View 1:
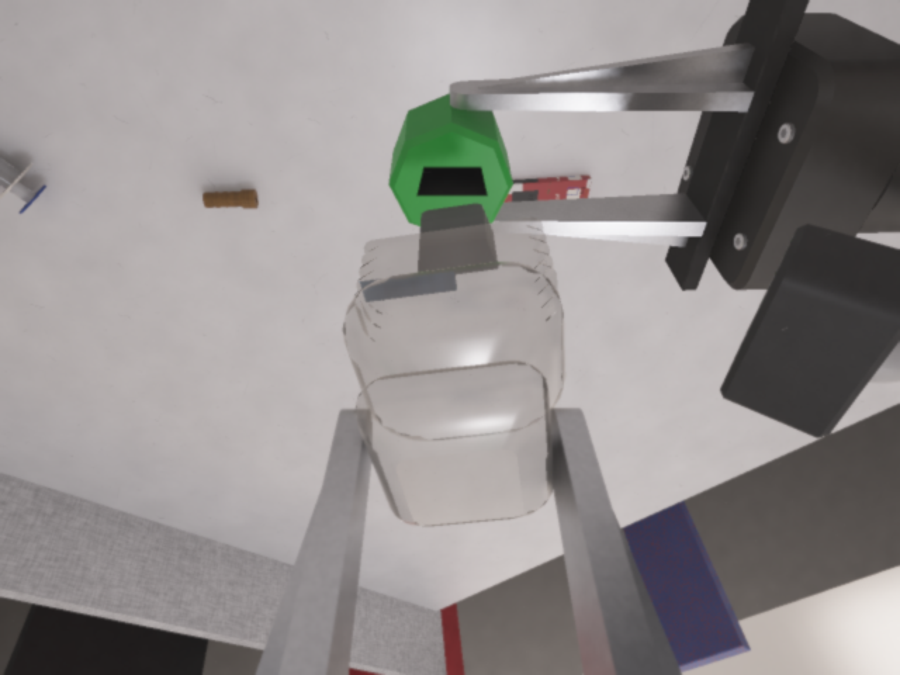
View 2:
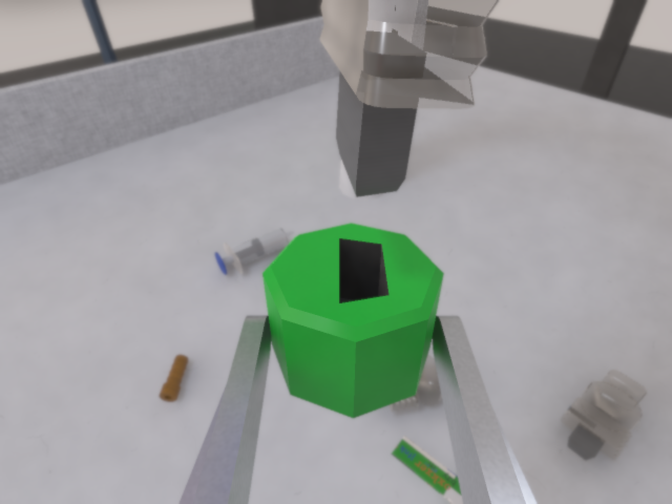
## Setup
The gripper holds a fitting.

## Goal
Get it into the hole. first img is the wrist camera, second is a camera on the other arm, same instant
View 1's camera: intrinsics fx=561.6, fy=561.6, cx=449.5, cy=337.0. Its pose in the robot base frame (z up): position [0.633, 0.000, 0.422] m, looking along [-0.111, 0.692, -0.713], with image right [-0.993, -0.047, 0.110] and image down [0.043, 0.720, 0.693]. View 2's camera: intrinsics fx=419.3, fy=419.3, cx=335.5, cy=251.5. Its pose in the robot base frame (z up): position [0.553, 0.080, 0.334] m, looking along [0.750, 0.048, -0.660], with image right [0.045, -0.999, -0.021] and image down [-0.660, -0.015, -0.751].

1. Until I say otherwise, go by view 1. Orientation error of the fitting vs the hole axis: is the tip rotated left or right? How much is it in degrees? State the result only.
0°

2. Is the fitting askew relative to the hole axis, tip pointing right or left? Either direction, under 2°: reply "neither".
neither

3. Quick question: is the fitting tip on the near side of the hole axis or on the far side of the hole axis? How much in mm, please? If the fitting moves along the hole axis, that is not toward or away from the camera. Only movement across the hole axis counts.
Near side, 0.2 mm

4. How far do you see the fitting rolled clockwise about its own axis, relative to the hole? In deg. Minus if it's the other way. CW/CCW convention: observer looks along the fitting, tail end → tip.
-9

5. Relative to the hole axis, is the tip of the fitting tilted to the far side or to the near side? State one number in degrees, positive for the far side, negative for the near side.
4

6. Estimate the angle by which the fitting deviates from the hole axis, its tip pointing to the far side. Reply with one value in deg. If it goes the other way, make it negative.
4
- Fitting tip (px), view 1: [453, 218]
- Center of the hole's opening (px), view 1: [452, 181]
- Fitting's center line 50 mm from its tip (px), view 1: [457, 343]
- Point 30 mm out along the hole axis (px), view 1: [454, 240]
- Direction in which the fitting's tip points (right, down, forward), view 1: [-0.01, -0.64, 0.77]
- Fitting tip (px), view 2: [367, 173]
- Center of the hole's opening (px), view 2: [362, 267]
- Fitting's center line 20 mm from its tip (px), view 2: [381, 42]
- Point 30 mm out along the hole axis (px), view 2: [368, 114]
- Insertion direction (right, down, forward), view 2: [0.00, 0.81, 0.58]
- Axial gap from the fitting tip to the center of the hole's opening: 20.1 mm
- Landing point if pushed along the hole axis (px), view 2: [363, 267]
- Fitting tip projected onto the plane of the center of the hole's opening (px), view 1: [452, 181]
